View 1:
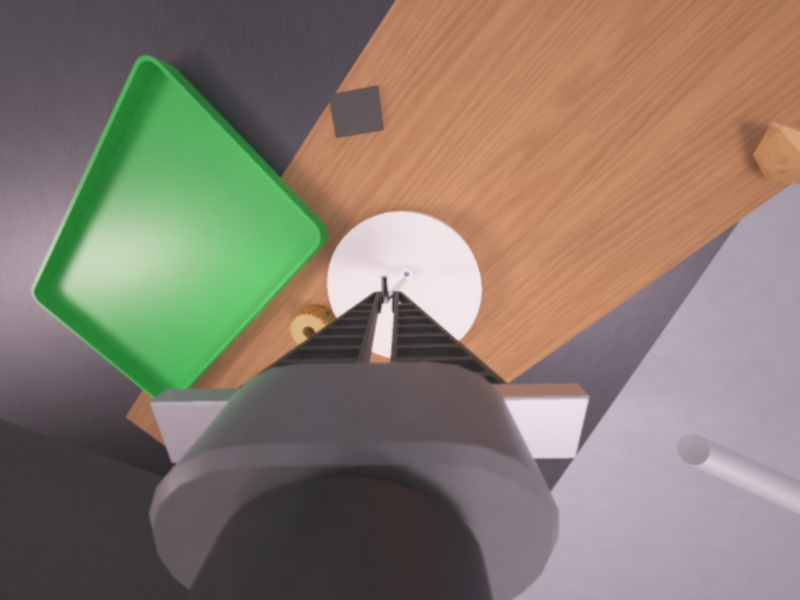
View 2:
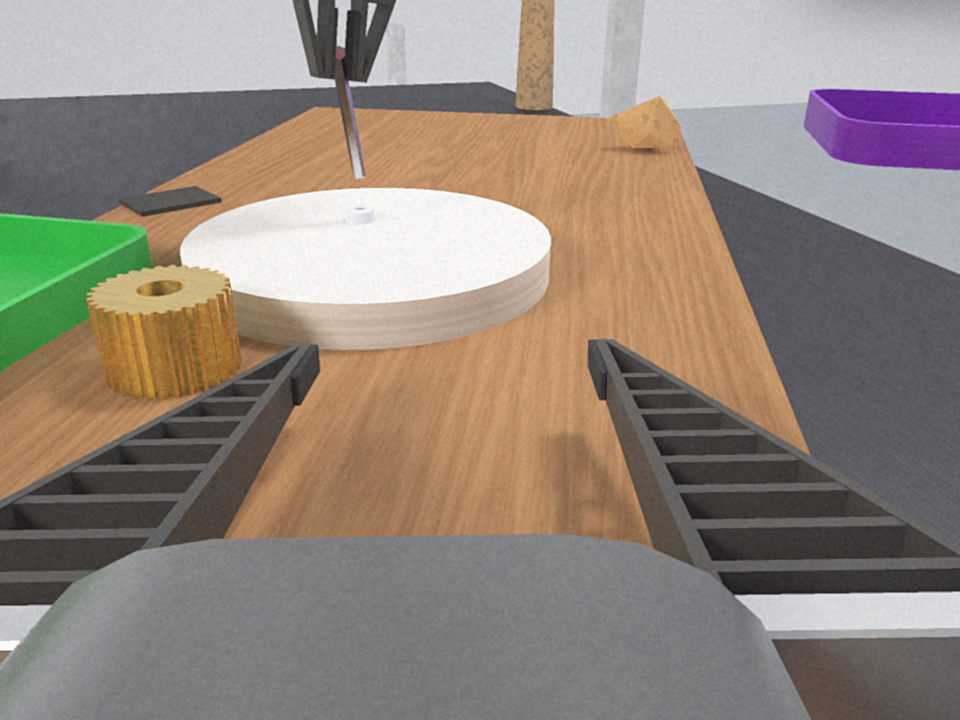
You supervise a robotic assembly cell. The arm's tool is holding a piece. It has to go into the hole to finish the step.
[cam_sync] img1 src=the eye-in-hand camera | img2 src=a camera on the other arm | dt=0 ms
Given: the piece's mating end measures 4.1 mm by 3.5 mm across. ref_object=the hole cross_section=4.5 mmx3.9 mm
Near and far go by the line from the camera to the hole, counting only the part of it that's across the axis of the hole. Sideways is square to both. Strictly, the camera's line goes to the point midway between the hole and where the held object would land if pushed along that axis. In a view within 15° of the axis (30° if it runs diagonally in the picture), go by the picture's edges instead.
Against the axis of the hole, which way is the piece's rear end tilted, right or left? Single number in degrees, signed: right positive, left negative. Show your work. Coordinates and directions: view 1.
Tip at (404, 280)
30 mm back along its center line: (389, 295)
If it were straight, that would be at (396, 295)
The difference has a component of 6.6 px left
At about 1.79 px/mm, that's 6.6 / 1.79 = 3.7 mm
Its rear end leans asin(3.7 / 30) = 7° that way, so its tip points right
So: -7
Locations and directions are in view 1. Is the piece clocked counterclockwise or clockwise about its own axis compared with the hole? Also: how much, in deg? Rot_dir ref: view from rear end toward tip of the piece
Unclear from this view: probably between 11° clockwise and 30° counterclockwise. I'd look again from closer, or from another side.
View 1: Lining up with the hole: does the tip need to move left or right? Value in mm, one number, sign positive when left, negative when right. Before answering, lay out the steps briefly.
Tip at (404, 280), hole at (406, 274)
Gap along the axis ≈ 10.2 mm
Pushed straight in, it lands at (406, 275)
Its miss has a component of 0.7 px right
Scale that way ≈ 1.46 px/mm
Offset = 0.7 / 1.46 = 0.5 mm
So: 0.5
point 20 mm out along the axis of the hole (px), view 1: (402, 282)
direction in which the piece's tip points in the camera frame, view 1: [0.29, -0.34, 0.89]
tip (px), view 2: (359, 177)
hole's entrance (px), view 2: (359, 208)
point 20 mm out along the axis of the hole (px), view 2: (356, 144)
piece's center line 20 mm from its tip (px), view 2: (347, 112)
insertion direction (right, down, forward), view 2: [-0.01, 0.89, 0.45]
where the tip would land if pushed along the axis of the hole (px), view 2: (361, 208)
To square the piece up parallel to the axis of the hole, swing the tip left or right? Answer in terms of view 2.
left
